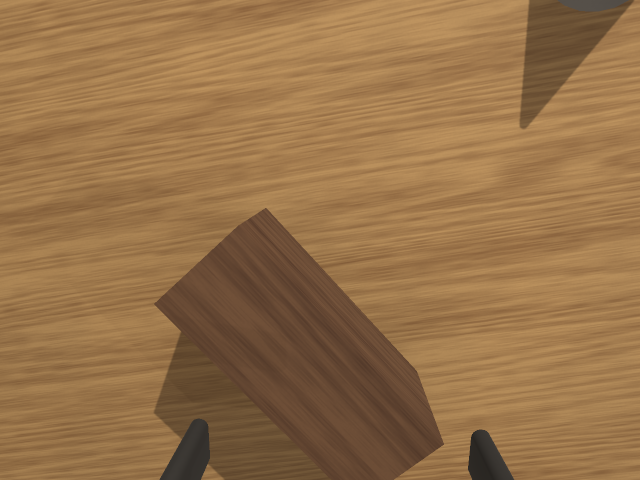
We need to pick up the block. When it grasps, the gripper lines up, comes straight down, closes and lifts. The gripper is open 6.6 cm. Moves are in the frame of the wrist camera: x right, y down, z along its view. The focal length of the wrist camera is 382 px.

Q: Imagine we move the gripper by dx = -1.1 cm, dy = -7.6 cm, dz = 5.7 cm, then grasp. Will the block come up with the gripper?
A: No.

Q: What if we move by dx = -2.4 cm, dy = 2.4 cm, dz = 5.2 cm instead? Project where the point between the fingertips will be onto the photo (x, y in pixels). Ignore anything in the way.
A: (270, 435)

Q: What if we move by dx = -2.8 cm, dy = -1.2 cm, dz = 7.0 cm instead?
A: (266, 332)

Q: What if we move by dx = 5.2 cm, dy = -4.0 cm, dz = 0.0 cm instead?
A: (538, 288)

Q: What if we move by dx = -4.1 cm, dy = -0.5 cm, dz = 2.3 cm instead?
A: (205, 388)

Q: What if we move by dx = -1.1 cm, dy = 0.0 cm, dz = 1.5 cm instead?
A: (298, 417)

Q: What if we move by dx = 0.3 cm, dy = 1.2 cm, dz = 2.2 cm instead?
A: (345, 444)

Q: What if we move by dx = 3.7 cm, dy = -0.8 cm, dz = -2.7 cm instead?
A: (543, 475)
